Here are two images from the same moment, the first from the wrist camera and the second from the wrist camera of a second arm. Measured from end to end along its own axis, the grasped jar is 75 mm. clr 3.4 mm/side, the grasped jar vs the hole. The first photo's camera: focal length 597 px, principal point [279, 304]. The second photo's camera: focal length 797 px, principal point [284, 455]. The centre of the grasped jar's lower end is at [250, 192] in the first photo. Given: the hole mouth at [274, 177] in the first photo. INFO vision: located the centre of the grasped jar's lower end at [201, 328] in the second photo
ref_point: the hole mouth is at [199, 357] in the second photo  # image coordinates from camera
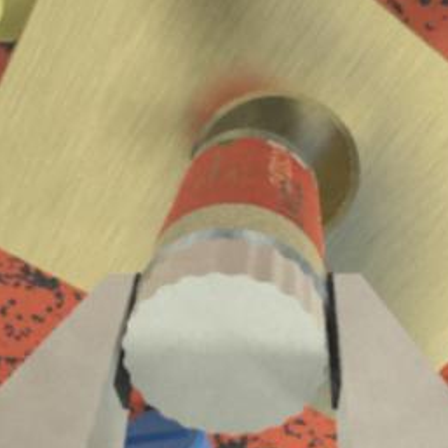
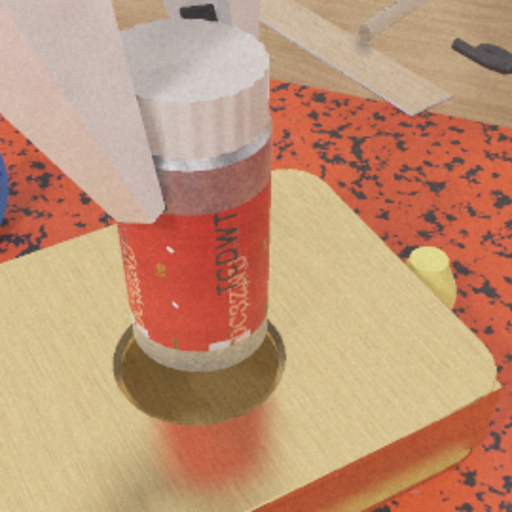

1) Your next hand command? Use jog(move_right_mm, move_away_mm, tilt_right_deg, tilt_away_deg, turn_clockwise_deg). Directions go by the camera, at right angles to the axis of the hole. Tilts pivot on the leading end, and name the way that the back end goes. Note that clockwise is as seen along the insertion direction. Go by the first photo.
jog(6.7, -2.9, 3, 1, 0)

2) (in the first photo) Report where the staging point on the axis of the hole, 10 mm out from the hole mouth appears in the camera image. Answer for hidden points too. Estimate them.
[275, 191]

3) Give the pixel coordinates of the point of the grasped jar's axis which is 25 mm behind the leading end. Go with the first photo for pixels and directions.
[244, 232]

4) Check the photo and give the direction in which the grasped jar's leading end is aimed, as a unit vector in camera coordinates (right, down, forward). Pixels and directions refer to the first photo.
[0.02, -0.54, 0.84]

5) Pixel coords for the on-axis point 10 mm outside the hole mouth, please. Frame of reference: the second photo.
[196, 331]

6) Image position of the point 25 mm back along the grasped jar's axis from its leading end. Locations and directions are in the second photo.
[196, 255]

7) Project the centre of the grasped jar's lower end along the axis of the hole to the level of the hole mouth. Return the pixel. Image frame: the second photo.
[202, 337]

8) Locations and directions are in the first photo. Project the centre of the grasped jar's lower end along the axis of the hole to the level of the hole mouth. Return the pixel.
[251, 187]

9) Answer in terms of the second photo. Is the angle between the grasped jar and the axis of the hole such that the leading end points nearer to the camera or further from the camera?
nearer

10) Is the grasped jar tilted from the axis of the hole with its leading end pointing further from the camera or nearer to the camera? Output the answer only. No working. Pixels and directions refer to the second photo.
nearer
